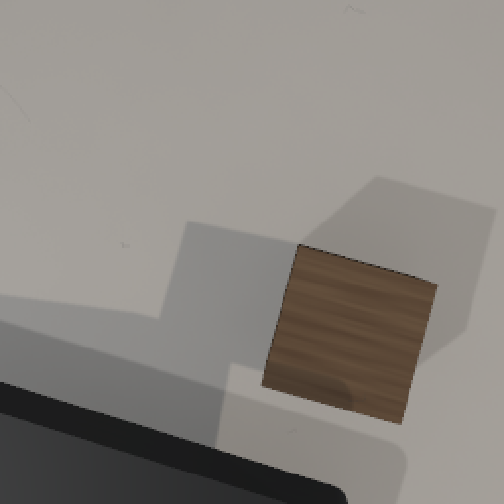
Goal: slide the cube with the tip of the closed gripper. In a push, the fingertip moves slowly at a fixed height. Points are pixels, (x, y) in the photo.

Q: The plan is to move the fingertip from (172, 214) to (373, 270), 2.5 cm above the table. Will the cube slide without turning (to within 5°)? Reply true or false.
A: false

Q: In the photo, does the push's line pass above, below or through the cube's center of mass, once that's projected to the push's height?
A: Above it

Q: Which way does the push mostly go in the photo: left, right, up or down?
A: right
